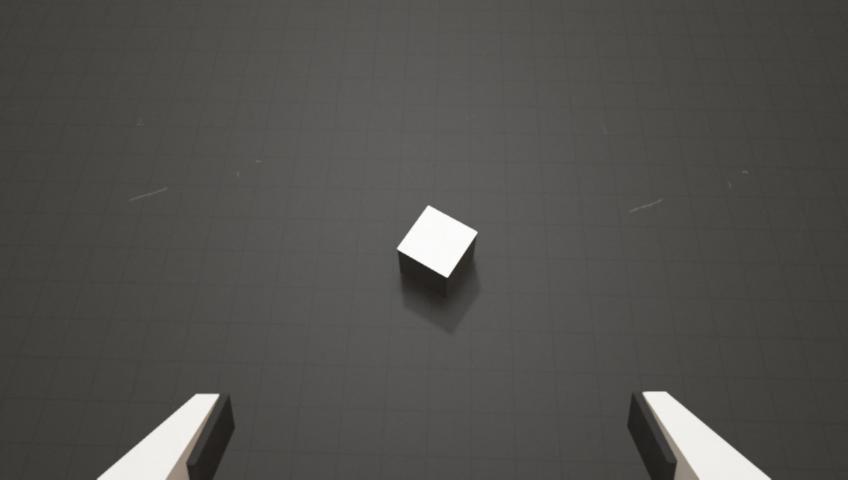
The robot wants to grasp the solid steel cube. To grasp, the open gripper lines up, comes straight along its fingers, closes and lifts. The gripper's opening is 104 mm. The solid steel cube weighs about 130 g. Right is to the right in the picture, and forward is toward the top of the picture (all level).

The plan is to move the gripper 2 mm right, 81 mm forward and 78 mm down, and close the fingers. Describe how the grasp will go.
It slips out of the fingers as they lift.

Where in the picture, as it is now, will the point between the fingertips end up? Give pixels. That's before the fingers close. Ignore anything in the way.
(433, 258)

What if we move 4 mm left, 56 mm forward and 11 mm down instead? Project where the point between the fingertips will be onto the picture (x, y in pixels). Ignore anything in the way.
(415, 237)
